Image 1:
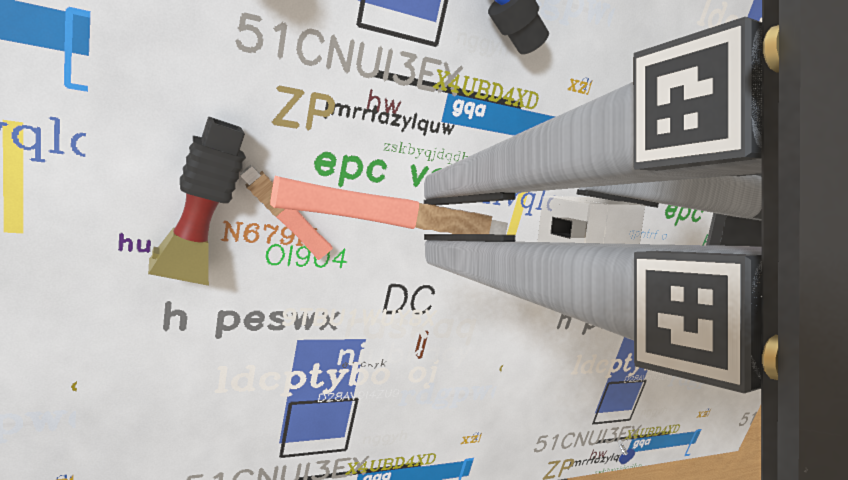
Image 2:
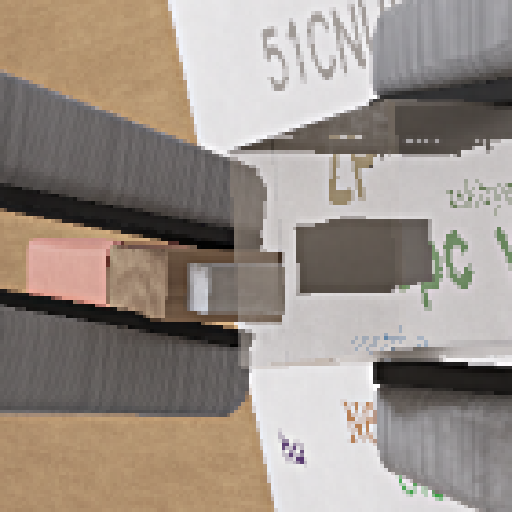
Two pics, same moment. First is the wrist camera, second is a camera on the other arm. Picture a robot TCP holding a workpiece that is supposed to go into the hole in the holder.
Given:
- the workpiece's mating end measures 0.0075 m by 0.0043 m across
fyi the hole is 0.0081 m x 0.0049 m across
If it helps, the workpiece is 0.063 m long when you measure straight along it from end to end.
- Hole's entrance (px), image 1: (561, 227)
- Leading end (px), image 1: (500, 228)
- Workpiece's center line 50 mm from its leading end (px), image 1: (328, 200)
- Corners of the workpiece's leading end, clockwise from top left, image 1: (495, 219), (508, 222), (505, 238), (492, 234)
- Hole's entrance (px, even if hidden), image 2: (344, 258)
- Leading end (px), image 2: (247, 289)
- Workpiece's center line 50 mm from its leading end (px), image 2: (101, 271)
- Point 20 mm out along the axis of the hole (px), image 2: (230, 282)
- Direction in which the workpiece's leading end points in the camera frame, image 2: [0.32, 0.04, -0.95]
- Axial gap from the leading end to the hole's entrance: 21 mm
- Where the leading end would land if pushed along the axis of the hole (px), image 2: (369, 265)
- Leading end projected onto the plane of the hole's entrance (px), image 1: (555, 228)
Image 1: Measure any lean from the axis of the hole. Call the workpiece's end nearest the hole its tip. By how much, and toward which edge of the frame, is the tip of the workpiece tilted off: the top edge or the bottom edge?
9° toward the bottom edge
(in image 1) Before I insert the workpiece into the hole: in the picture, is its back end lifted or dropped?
Lifted
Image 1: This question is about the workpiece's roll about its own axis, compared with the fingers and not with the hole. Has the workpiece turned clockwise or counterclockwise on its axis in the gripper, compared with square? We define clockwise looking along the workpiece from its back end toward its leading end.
Clockwise
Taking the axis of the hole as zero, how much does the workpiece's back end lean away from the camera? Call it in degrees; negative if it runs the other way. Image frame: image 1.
7
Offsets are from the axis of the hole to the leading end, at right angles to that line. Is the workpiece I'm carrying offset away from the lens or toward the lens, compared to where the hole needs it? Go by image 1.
It's offset away from the lens.
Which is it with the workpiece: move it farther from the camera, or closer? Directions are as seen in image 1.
Move it closer to the camera, 2 mm.
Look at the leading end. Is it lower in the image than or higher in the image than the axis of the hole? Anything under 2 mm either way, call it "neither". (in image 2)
neither
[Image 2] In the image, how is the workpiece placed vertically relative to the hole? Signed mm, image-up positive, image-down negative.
-1 mm
